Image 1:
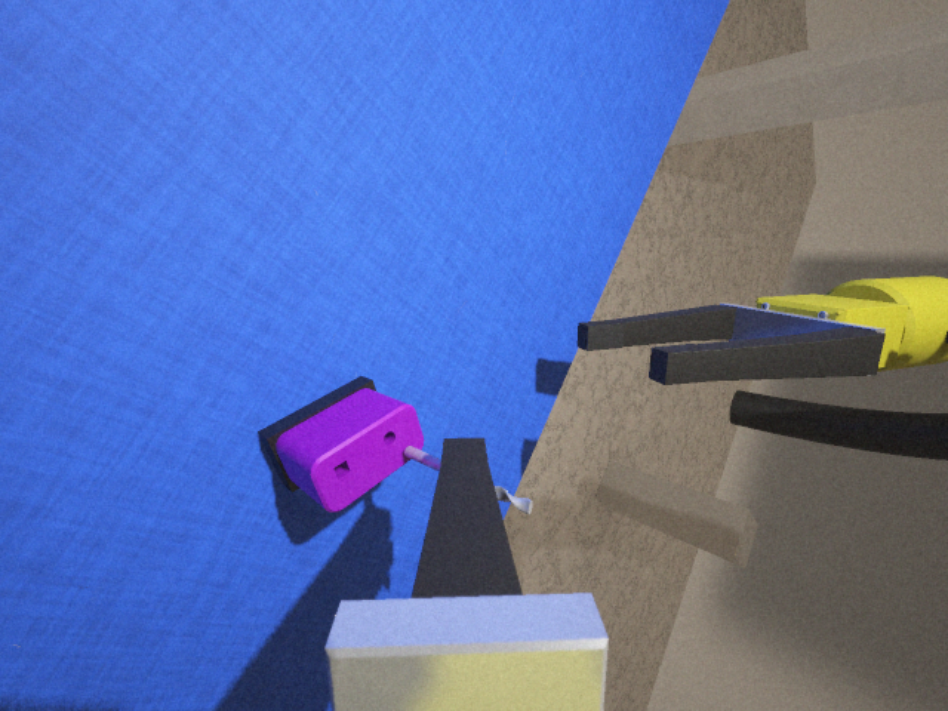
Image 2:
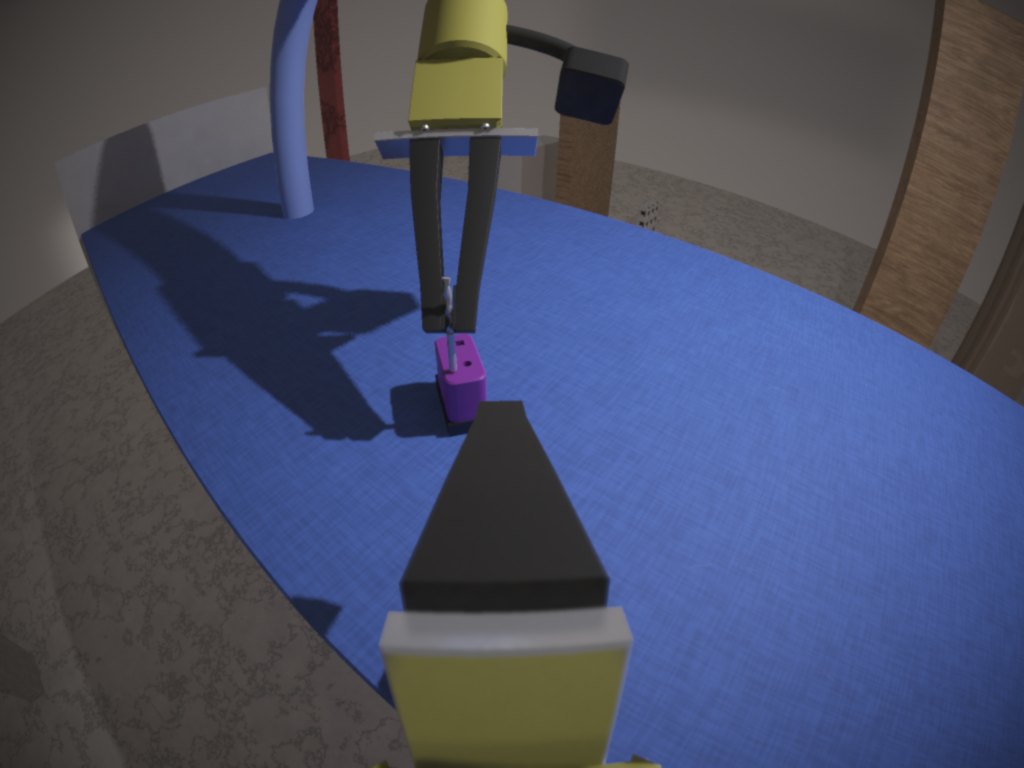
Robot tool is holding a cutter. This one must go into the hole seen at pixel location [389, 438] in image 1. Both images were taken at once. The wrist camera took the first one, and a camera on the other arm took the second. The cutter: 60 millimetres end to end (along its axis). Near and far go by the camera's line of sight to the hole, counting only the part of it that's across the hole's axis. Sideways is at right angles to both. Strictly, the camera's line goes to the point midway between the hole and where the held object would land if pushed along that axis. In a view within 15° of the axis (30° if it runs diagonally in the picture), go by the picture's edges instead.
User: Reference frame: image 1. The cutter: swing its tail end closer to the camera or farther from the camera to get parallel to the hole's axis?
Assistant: Closer
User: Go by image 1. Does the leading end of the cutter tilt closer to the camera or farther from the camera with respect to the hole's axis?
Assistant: Closer
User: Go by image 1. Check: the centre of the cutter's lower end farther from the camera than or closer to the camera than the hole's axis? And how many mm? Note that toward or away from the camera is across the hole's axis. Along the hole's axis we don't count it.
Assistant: Farther, 10 mm
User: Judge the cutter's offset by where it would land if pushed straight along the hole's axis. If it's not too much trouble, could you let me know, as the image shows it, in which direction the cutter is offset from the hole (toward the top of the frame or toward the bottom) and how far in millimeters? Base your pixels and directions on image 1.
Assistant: Toward the bottom of the frame, 1 mm
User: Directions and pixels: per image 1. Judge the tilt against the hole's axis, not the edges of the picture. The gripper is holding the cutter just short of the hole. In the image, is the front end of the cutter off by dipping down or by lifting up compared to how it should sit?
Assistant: down
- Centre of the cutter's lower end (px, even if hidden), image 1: (408, 451)
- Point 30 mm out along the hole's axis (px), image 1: (440, 463)
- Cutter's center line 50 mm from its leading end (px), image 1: (506, 496)
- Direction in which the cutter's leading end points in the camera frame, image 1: [-0.73, -0.15, 0.67]
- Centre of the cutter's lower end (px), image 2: (453, 369)
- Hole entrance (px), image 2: (467, 363)
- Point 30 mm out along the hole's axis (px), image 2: (465, 320)
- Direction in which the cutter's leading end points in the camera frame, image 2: [-0.02, 0.73, 0.69]
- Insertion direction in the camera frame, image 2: [-0.02, 0.75, 0.66]
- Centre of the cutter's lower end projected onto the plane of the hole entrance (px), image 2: (453, 371)
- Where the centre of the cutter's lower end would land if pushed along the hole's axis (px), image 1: (406, 449)
